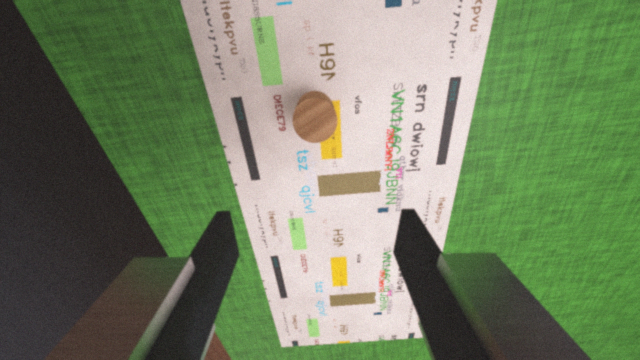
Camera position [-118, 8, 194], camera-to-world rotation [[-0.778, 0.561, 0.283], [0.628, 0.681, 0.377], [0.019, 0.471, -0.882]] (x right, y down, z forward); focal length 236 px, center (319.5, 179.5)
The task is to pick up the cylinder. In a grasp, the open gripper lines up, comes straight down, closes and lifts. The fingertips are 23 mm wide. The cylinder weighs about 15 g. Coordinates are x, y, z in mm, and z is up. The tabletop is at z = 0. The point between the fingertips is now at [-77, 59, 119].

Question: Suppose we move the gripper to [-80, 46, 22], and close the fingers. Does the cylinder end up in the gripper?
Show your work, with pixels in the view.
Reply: Open fingertips: [263, 134] and [352, 133]
Their height above the table: 22 mm
Way in: clear.
The fingers overlap it by 12 mm from their tips.
Width at the pads: 30 mm
Once gripped, the pads press on it about 5° from head-on.
Weight: about 15 g
Center of mass: [314, 115], 9 mm horizontally from the middle of where it's gripped
The pads can hold that.
Answer: Yes.

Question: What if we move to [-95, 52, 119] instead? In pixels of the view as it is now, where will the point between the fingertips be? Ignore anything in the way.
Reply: [342, 198]

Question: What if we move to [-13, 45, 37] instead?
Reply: [240, 192]

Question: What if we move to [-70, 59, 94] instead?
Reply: [305, 206]

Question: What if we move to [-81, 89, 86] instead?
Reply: [355, 222]
